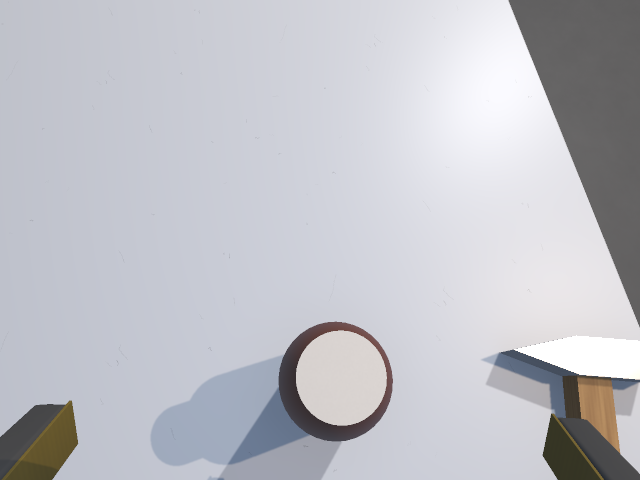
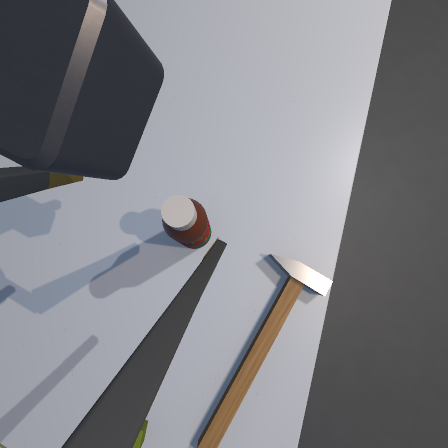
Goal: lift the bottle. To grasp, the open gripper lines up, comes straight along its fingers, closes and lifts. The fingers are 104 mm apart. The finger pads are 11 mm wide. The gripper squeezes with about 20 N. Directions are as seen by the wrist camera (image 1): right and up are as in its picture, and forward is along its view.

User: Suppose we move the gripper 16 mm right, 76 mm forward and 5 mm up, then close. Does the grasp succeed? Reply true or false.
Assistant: true
